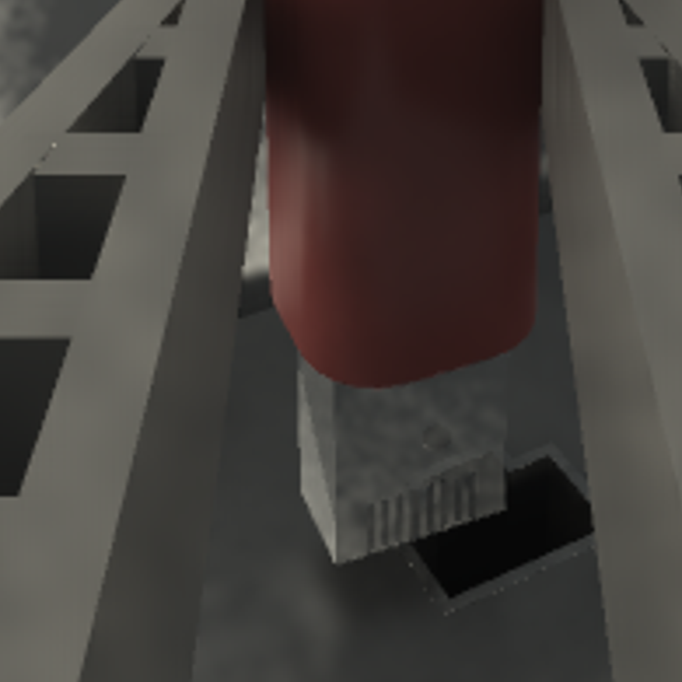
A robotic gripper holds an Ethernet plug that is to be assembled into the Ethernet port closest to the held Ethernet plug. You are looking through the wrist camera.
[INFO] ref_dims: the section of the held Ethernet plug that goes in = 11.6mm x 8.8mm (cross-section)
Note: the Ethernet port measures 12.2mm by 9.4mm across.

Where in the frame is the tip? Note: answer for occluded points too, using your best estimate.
(402, 503)

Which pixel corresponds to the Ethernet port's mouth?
(501, 523)

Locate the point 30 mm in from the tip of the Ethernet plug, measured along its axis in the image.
(402, 92)

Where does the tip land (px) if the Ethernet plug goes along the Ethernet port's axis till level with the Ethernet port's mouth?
(402, 535)

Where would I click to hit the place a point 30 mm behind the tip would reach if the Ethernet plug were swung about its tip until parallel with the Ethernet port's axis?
(402, 92)

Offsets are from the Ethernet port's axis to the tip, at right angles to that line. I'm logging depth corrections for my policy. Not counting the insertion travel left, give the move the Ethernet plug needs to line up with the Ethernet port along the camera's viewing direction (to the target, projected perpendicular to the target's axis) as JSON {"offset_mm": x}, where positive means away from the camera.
{"offset_mm": 1.2}

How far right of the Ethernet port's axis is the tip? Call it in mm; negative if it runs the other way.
-6.5

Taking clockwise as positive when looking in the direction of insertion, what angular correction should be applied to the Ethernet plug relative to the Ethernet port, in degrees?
-6°
